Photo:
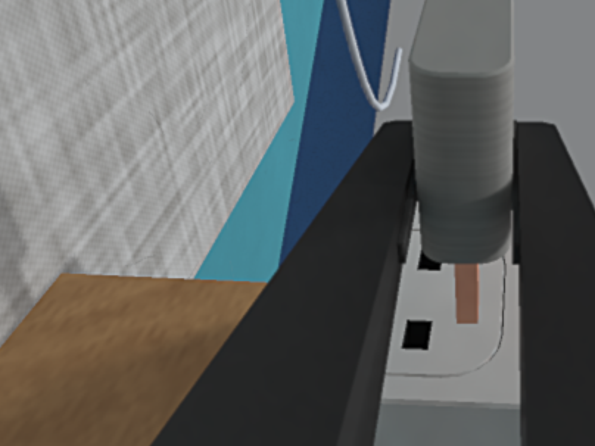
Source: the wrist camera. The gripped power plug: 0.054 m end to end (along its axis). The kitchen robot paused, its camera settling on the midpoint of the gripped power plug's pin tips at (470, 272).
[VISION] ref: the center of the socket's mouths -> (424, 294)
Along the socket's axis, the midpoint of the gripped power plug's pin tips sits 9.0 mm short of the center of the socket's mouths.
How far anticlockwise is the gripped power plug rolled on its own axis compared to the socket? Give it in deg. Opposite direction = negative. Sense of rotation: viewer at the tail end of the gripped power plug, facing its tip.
1
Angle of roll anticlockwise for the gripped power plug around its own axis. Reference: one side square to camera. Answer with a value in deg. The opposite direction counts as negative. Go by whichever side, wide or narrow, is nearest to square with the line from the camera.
-3
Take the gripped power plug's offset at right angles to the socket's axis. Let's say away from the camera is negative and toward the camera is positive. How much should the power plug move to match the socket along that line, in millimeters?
-3.2 mm
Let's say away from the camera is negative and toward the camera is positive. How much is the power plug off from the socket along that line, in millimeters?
+3.2 mm
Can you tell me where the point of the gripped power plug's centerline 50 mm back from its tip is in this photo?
(466, 45)
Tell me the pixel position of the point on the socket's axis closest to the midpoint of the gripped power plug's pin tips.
(423, 262)
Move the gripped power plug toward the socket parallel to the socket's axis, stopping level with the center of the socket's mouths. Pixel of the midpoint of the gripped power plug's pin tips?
(470, 304)
